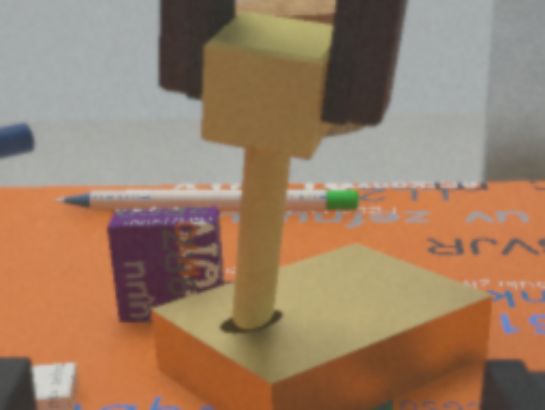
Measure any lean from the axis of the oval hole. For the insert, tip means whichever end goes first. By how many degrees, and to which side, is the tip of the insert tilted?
6.8° to the left

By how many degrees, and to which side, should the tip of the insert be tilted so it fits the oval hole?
6.8° to the right

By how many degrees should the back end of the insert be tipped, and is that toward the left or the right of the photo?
6.8°, toward the left.

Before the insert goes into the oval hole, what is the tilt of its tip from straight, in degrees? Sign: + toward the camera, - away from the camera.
-9.5°

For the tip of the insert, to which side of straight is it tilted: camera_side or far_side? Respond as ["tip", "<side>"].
["tip", "far_side"]

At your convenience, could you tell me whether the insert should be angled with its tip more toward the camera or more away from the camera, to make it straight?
Toward

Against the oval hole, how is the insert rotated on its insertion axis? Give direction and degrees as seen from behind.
Anticlockwise 38.3°

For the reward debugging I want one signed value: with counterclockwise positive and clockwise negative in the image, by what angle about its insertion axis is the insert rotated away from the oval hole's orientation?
38.3°
